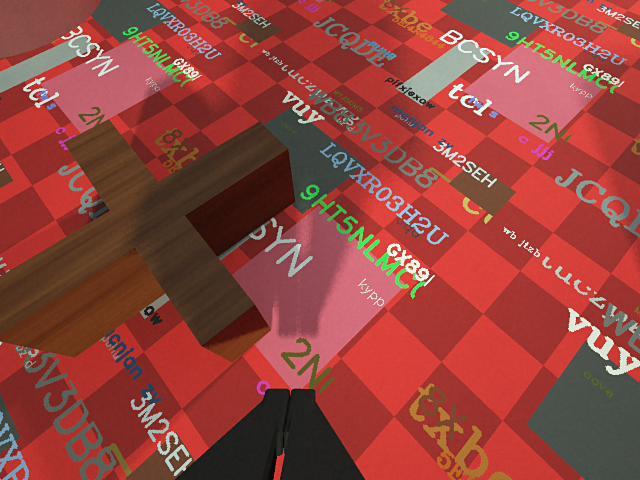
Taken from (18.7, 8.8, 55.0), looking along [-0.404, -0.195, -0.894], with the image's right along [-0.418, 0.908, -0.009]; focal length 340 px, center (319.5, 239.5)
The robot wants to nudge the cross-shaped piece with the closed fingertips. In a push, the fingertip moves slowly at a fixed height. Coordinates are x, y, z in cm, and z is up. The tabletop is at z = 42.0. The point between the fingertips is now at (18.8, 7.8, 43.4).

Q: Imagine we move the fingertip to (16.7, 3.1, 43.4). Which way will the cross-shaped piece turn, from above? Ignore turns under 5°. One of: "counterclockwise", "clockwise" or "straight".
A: straight

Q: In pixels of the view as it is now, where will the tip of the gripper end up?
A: (201, 279)

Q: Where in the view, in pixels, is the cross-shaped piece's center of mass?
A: (168, 237)
